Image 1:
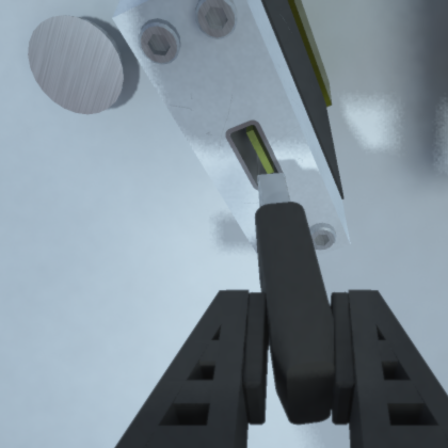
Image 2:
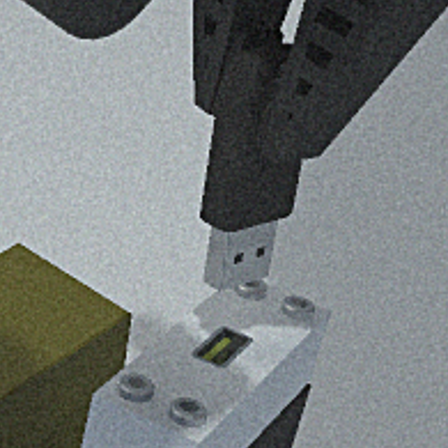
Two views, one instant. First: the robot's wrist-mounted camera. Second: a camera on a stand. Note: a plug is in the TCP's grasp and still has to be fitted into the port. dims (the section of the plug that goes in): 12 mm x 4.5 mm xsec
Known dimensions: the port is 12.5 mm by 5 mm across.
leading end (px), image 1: (272, 203)
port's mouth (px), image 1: (256, 157)
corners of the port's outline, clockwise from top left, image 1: (228, 133), (254, 123), (281, 178), (258, 187)
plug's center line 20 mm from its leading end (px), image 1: (287, 280)
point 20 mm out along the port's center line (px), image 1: (257, 225)
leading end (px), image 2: (235, 279)
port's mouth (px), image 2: (222, 347)
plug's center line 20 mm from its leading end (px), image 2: (253, 173)
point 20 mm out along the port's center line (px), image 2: (249, 248)
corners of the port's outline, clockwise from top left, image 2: (195, 355), (224, 328), (249, 339), (220, 366)
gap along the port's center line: 12 mm
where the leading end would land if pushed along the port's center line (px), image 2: (219, 338)
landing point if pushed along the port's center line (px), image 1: (270, 164)

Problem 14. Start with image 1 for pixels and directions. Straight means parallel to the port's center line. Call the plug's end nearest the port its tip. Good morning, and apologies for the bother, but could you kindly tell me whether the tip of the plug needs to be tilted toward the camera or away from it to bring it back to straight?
Toward

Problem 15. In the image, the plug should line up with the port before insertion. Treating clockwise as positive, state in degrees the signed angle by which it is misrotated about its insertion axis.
+21°

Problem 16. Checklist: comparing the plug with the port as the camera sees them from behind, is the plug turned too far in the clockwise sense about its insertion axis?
Yes

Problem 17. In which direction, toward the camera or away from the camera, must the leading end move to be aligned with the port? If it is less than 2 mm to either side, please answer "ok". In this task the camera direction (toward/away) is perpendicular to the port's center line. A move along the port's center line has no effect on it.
ok

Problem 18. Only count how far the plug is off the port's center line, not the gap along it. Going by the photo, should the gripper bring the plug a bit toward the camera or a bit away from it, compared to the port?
A bit toward the camera, 2 mm.

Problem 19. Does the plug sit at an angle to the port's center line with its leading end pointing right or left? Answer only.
left

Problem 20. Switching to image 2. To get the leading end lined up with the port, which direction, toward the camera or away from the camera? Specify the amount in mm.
toward, 3 mm
